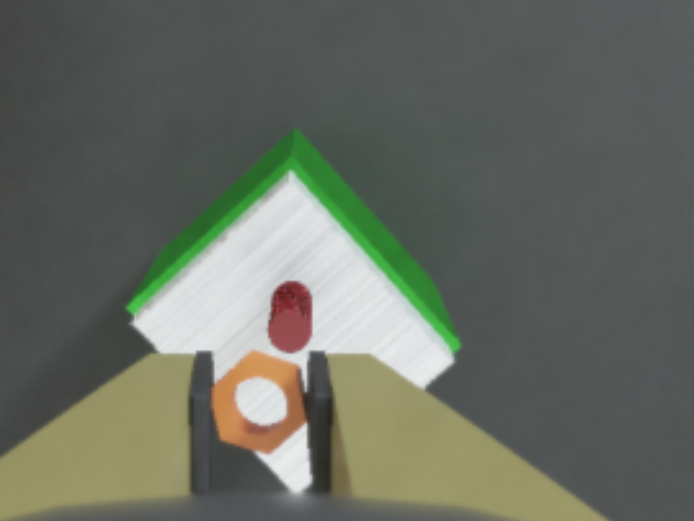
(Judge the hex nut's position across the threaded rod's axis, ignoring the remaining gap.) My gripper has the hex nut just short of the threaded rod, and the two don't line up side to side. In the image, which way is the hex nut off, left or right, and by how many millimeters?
Left, 2.4 mm
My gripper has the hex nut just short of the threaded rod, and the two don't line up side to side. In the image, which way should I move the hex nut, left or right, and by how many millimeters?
Right, 2.4 mm
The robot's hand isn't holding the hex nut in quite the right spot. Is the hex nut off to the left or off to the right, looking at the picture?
It's off to the left.
